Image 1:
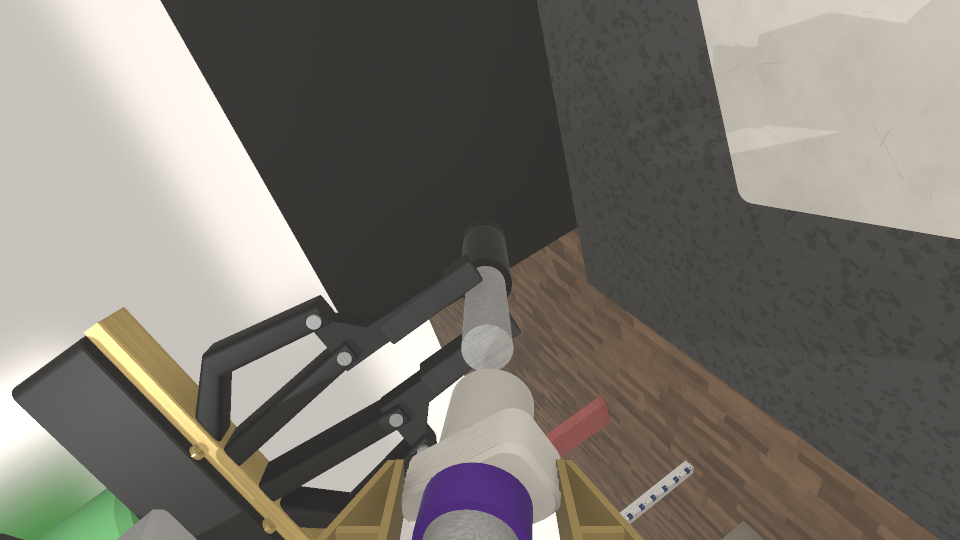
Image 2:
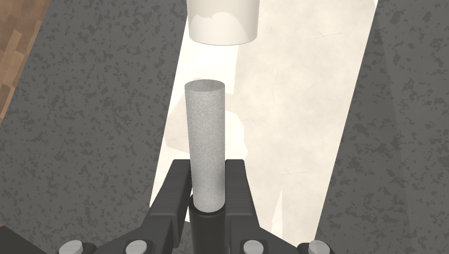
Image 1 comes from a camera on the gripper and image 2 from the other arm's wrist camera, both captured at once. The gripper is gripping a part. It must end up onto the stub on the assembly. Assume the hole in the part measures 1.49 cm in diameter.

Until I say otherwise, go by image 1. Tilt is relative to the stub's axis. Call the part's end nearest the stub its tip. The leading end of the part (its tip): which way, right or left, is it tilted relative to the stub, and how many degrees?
Right, 6°
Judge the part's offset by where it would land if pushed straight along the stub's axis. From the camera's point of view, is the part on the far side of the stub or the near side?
The far side
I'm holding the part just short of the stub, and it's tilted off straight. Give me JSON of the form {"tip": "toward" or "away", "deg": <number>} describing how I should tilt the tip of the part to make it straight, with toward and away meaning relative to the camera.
{"tip": "away", "deg": 4}
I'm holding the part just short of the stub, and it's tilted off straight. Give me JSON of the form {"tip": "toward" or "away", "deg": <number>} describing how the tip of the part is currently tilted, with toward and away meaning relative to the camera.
{"tip": "toward", "deg": 4}
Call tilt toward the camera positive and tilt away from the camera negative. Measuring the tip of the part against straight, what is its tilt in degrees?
+4°
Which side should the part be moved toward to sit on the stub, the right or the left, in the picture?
left
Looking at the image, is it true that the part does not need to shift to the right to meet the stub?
Yes
